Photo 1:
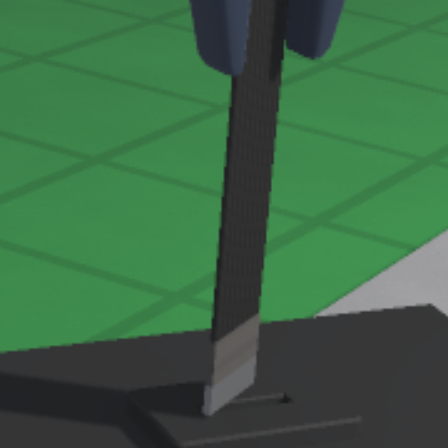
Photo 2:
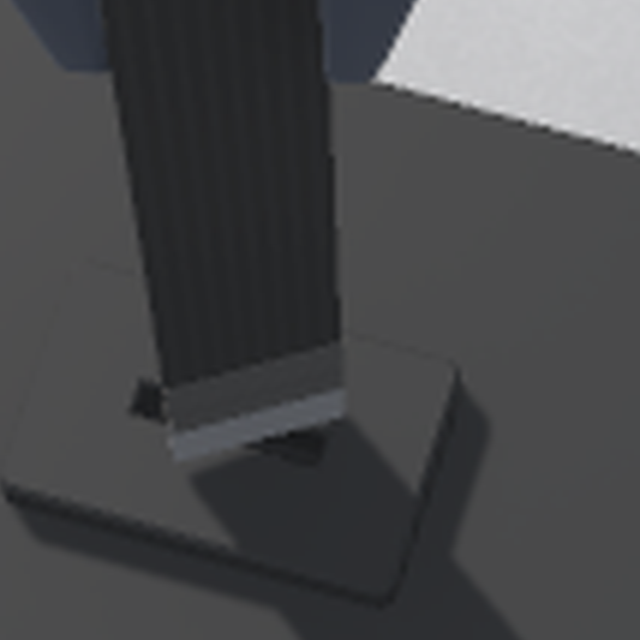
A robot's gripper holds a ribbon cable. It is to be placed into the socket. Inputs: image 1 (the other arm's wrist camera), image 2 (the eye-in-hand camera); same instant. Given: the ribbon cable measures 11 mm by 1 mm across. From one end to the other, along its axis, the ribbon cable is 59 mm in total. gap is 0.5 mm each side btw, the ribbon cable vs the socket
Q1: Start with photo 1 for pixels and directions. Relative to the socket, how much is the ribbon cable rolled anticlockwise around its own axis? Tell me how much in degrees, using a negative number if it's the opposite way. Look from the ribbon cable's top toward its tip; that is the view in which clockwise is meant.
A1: +34

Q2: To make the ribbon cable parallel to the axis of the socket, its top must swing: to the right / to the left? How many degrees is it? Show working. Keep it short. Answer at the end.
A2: Tip at (228, 397)
50 mm back along its center line: (262, 15)
If it were straight, that would be at (263, 8)
The difference has a component of 0.1 px to the left
At about 8.7 px/mm, that's 0.1 / 8.7 = 0.0 mm
Its top leans asin(0.0 / 50) = 0° that way
=> 0°

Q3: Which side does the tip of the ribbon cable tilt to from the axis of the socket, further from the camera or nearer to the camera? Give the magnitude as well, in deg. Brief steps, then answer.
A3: If it were straight, the ribbon cable would be seen about 65° from end-on
It's seen about 61° from end-on
Its top leans 65 - 61 = 4° nearer to the camera, so its tip points further from the camera
=> further, 4°
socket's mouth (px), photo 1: (244, 403)
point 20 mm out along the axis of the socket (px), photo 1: (258, 256)
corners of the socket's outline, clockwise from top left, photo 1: (198, 405), (283, 394), (290, 401), (205, 412)
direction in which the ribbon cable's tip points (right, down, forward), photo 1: [-0.11, 0.88, 0.47]
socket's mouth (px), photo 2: (228, 423)
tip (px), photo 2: (258, 431)
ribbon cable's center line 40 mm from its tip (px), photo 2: (224, 103)
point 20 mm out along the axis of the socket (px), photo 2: (195, 289)
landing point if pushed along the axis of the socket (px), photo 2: (259, 437)
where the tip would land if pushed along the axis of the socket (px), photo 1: (228, 404)

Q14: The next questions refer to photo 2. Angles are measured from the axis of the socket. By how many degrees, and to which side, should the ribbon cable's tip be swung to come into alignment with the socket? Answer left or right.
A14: 3 degrees, right

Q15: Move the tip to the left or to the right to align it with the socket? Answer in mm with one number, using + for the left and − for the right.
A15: +1.7

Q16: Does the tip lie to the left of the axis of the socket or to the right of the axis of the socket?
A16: right
